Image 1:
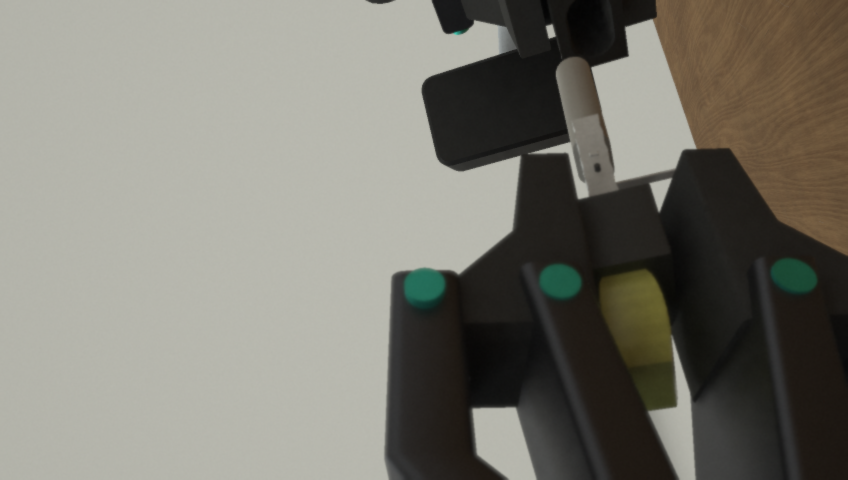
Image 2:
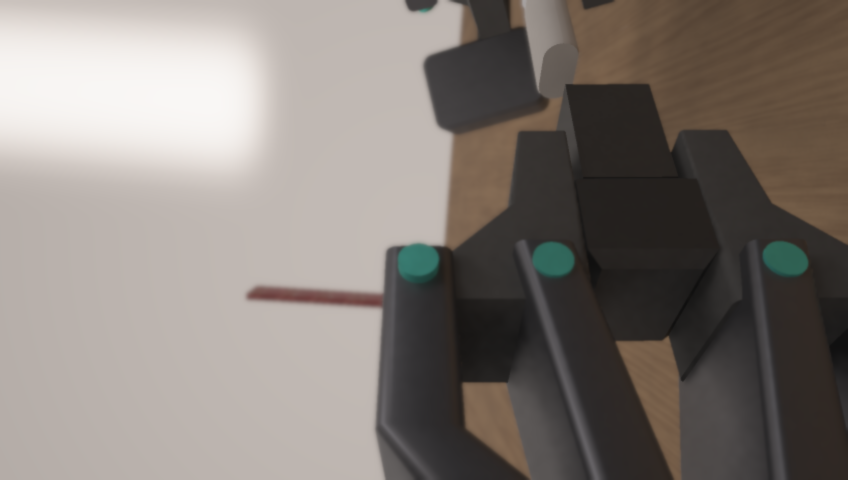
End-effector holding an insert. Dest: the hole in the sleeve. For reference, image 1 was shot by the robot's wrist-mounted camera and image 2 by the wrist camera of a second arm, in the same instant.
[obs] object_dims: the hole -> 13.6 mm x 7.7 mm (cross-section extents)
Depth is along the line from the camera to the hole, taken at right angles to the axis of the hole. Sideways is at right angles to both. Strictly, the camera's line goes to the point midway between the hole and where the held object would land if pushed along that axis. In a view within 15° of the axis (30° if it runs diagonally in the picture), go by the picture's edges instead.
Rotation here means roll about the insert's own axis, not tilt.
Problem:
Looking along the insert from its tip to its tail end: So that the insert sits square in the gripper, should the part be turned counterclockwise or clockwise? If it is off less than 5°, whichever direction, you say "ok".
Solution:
counterclockwise
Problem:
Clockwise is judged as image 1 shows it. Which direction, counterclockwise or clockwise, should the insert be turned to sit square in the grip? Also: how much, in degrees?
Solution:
clockwise, 17°
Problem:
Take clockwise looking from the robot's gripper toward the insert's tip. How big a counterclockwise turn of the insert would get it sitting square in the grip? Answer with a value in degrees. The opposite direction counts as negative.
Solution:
-17
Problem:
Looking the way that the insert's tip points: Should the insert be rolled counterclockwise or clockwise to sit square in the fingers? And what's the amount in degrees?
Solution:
clockwise, 17°
